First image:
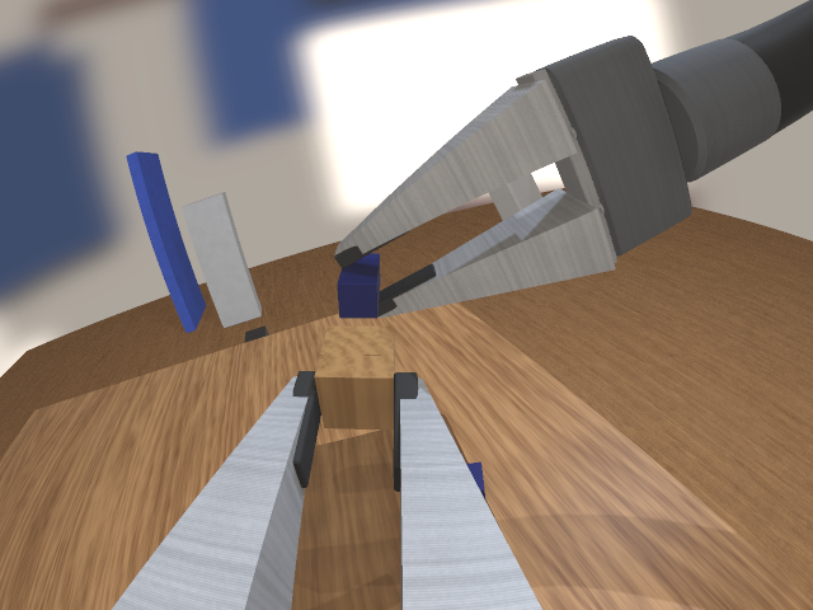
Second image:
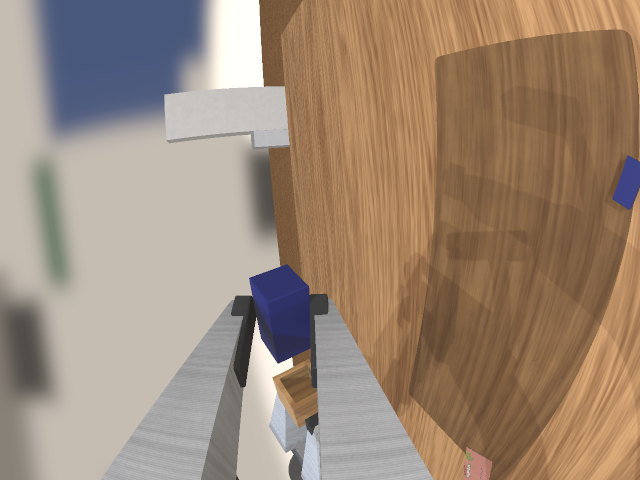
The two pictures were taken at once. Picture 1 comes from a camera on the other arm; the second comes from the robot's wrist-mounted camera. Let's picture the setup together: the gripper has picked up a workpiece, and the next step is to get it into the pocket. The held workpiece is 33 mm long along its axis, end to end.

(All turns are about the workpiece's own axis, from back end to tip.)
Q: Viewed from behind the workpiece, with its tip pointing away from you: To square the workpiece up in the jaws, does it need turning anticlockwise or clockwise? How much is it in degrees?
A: 31° clockwise
